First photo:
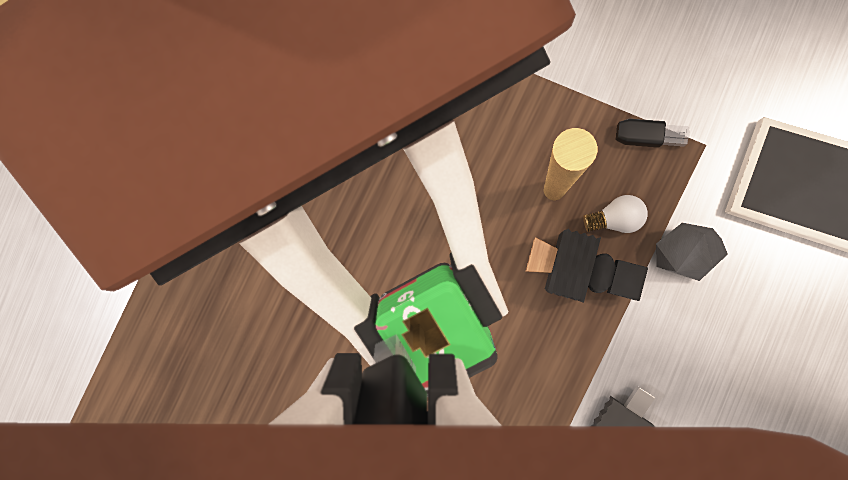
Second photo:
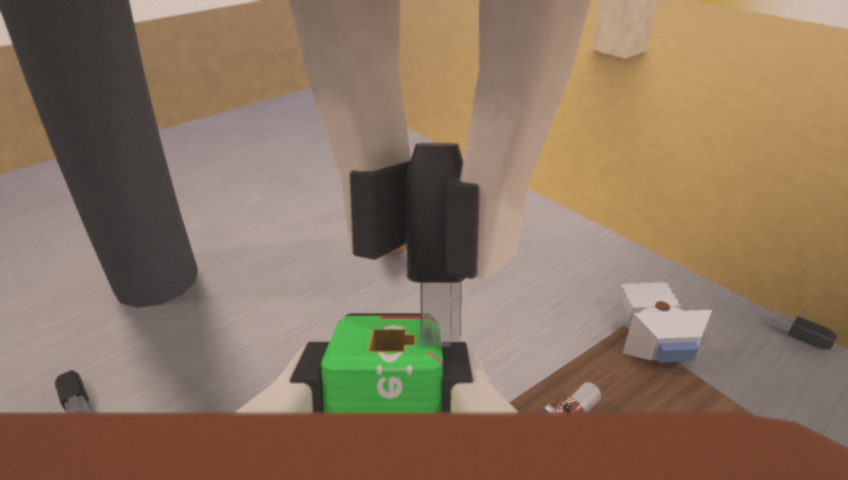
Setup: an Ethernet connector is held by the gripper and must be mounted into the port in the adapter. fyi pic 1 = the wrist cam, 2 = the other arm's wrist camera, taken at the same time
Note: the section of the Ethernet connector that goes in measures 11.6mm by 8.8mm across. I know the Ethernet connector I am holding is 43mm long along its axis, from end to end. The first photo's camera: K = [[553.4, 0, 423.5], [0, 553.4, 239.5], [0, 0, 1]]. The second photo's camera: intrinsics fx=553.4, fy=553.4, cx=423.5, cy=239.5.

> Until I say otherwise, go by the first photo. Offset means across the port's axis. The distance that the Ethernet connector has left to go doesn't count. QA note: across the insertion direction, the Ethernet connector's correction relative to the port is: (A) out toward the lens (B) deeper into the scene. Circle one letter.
A
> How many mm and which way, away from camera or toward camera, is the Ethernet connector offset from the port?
6.7 mm away from the camera.
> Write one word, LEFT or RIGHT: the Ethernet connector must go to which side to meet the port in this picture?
RIGHT
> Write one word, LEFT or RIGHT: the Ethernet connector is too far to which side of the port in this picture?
LEFT
